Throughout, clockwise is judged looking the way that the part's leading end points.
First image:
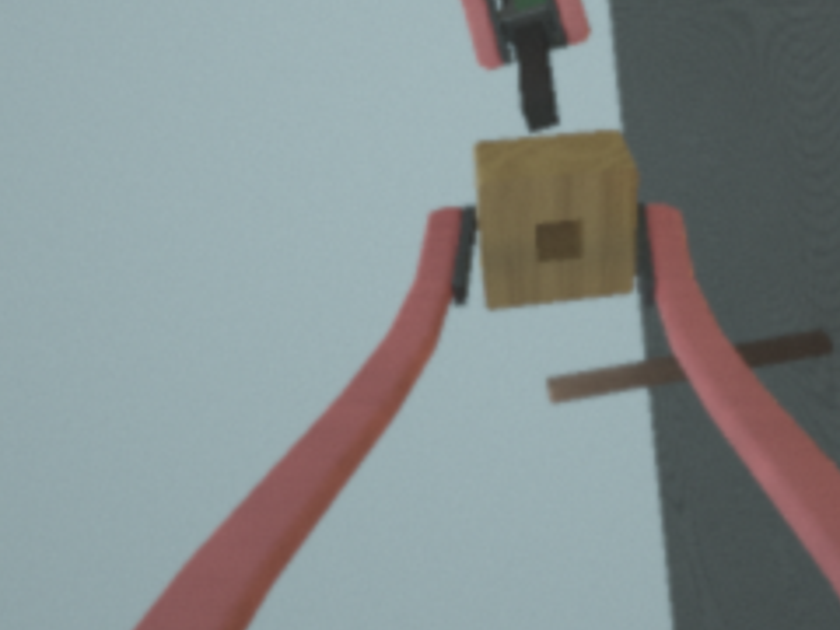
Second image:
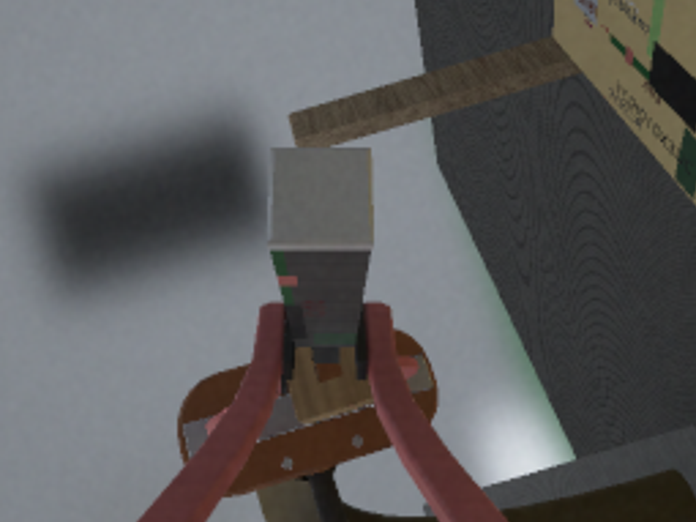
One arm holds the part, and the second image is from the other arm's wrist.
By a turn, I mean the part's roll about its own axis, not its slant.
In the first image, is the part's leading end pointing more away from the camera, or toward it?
away
